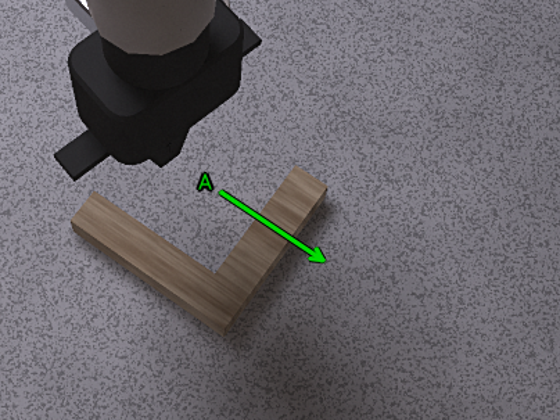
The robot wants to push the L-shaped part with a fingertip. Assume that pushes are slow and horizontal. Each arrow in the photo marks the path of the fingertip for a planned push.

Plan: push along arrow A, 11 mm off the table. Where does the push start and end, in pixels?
From (221, 192) to (322, 260)

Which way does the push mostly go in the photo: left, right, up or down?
right

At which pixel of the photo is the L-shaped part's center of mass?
(207, 250)

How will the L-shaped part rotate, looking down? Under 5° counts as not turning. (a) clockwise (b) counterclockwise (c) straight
a
